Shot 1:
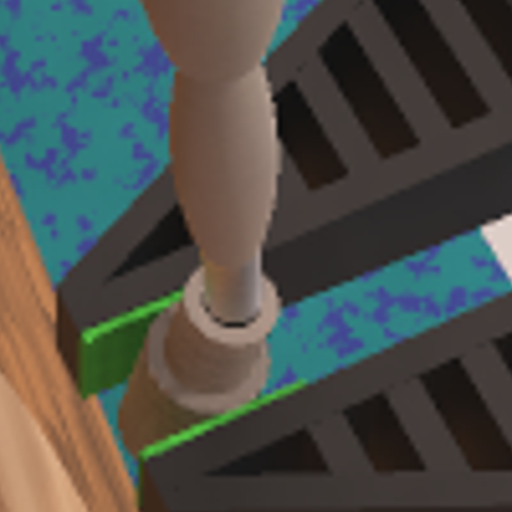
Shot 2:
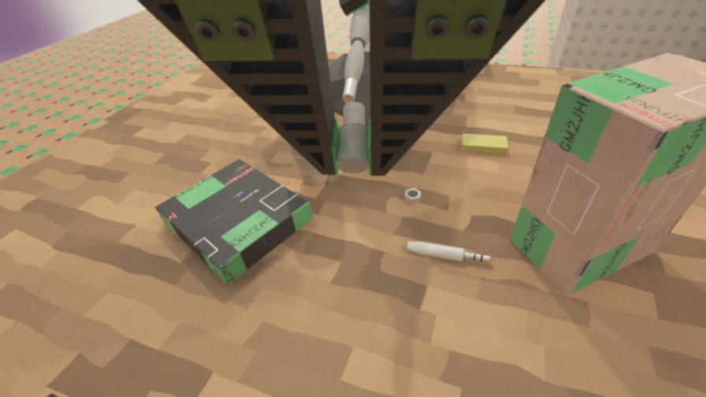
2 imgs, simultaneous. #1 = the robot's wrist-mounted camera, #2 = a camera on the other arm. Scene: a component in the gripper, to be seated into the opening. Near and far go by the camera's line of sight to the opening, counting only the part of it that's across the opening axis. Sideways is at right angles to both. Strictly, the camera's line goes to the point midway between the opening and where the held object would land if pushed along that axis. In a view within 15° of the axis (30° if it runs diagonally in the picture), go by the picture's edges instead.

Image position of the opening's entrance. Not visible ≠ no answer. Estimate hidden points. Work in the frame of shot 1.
[231, 301]
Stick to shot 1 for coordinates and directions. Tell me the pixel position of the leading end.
[234, 297]
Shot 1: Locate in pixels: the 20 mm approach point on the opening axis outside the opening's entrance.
[287, 177]
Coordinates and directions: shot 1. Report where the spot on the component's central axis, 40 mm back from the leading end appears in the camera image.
[215, 23]
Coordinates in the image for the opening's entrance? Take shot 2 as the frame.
[354, 108]
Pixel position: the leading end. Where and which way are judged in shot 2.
[348, 98]
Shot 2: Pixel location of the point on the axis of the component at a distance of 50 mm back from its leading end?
[360, 30]
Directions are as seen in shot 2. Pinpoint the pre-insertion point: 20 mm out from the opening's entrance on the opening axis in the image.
[355, 66]
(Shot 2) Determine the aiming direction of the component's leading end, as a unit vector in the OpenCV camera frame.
[-0.10, 0.80, -0.59]
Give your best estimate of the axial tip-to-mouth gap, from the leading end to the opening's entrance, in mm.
7 mm
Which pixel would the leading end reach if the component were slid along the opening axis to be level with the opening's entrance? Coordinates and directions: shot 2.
[348, 113]
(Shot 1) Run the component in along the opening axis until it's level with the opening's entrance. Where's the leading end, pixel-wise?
[217, 335]
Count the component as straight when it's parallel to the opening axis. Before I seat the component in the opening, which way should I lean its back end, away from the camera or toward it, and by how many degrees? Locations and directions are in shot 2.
Toward the camera, by 13 degrees.
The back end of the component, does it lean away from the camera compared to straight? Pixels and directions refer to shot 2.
Yes
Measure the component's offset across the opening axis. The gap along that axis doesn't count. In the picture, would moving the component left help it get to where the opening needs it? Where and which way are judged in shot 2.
No
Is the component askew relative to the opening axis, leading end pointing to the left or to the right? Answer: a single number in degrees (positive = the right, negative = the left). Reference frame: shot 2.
-5
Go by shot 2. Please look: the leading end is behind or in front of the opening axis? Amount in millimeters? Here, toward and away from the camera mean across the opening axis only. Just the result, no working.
behind, 3 mm
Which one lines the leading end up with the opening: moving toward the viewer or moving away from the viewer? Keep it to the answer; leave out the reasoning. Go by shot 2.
toward
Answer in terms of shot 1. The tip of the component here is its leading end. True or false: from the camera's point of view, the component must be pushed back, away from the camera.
True
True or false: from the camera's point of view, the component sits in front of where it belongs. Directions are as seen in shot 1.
True
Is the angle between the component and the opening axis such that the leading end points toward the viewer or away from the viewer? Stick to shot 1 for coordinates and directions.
away
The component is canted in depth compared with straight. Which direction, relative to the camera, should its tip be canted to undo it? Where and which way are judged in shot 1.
Toward the camera
